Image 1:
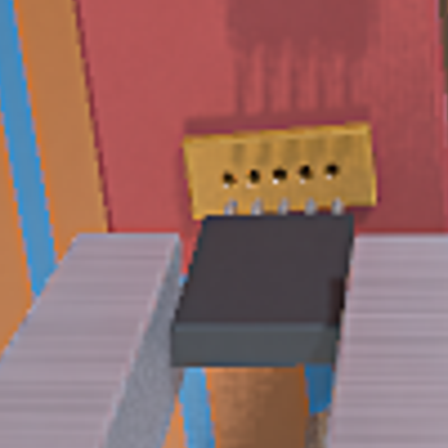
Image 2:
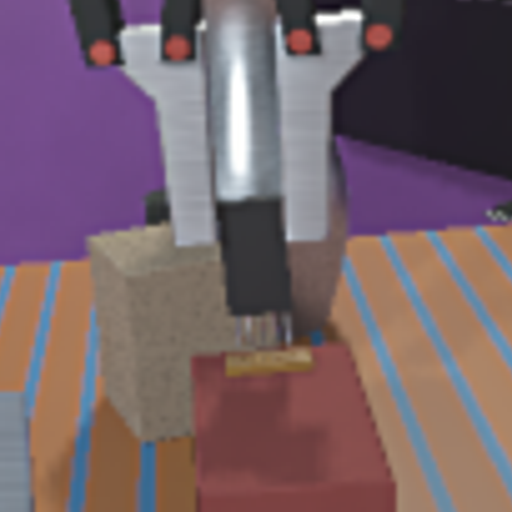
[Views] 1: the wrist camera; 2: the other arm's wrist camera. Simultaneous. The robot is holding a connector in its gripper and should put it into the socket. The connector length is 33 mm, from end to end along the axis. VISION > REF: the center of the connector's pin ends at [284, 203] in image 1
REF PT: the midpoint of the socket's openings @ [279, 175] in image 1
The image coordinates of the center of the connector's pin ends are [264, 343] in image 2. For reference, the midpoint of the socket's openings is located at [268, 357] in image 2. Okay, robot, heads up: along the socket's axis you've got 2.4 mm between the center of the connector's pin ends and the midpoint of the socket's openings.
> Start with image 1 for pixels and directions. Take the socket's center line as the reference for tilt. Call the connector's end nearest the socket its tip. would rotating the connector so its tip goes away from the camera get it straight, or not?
no
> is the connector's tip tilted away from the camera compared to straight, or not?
yes
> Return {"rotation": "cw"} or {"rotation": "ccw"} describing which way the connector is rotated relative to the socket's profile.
{"rotation": "cw"}
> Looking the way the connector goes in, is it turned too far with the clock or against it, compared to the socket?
With it
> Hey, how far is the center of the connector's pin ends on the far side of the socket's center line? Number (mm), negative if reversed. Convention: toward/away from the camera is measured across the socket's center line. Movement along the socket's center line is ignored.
1.8
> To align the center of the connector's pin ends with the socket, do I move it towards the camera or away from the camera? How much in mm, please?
1.8 mm towards
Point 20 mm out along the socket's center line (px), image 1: [259, 264]
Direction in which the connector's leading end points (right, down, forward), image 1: [-0.04, -0.22, 0.97]
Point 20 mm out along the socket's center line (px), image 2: [261, 267]
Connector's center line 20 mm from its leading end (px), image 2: [254, 256]
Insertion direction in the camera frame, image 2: [0.10, 0.97, 0.24]
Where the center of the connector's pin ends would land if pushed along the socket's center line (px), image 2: [265, 354]
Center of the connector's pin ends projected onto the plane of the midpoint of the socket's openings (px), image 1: [286, 194]
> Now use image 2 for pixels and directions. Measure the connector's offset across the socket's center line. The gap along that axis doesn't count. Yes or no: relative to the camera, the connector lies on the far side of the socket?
Yes
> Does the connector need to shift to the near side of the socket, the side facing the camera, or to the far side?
near
